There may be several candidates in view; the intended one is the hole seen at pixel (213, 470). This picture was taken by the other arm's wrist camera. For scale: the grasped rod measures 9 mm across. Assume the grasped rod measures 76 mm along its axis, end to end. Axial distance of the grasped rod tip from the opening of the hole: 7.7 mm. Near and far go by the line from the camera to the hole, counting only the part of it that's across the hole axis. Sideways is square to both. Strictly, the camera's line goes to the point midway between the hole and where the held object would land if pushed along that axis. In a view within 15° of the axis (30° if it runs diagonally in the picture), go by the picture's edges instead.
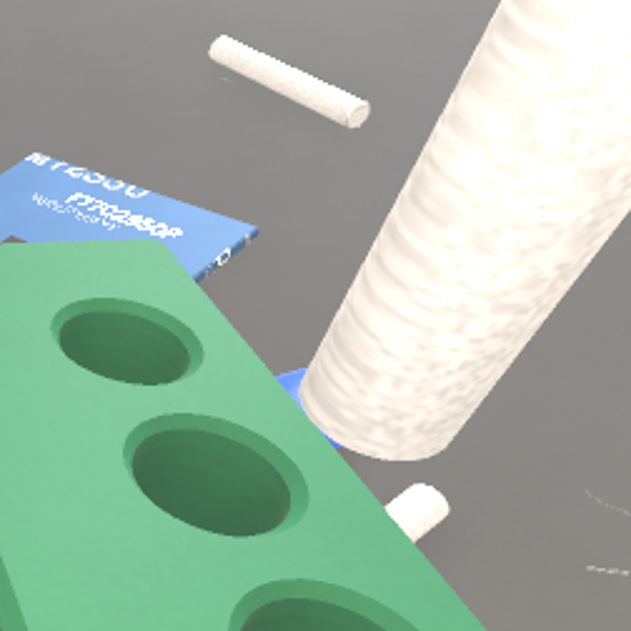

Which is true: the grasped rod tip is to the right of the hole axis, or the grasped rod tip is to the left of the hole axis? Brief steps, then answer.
Tip at (372, 410), hole at (213, 470)
Gap along the axis ≈ 7.7 mm
Pushed straight in, it lands at (320, 495)
Its miss has a component of 106.2 px to the right
Scale that way ≈ 15.63 px/mm
Offset = 106.2 / 15.63 = 6.8 mm
=> right
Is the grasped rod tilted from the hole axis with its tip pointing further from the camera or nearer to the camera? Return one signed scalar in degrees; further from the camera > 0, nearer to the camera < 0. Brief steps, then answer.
If it were straight, the grasped rod would be seen about 59° from end-on
It's seen about 49° from end-on
Its tail end leans 59 - 49 = 10° nearer to the camera, so its tip points further from the camera
=> 10
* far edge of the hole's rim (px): (238, 431)
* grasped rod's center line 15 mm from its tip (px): (500, 210)
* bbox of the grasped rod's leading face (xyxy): [304, 366, 442, 459]
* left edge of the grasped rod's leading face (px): (307, 385)
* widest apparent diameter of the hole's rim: 168 px
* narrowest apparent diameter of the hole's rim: 96 px
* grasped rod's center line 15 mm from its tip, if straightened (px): (507, 189)
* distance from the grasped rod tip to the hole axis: 7.2 mm
